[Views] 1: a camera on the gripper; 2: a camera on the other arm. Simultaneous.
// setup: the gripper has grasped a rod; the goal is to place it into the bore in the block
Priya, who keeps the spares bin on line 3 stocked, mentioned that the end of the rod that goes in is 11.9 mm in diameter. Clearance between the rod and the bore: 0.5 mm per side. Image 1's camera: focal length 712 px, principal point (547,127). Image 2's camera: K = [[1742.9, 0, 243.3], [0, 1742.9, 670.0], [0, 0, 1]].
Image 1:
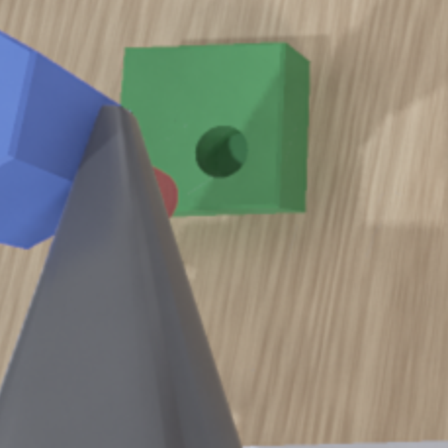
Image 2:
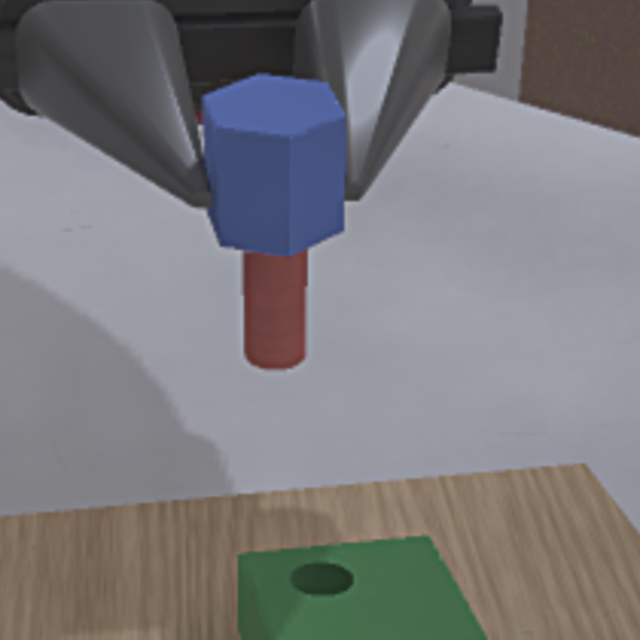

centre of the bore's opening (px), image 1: (221,151)
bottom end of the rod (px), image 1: (144,201)
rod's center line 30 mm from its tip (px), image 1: (35,153)
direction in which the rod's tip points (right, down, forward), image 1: [-0.03, 0.32, 0.95]
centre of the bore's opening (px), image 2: (321,579)
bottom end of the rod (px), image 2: (275,353)
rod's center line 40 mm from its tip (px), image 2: (273,157)
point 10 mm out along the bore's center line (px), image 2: (323,535)
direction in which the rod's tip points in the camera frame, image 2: [0.02, 0.74, 0.68]
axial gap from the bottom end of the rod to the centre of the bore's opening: 42 mm
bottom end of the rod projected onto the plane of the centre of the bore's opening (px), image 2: (272,543)
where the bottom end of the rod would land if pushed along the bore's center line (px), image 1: (245,215)
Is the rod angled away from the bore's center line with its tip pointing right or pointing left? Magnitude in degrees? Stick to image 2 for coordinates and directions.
right, 1°
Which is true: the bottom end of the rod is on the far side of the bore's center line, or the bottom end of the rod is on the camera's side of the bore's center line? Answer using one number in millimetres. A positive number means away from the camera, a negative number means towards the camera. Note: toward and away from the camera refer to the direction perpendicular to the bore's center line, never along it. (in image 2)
14
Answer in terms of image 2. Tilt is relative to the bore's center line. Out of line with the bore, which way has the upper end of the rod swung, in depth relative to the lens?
Toward the lens
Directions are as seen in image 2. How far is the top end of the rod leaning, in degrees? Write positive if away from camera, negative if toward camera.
-8°
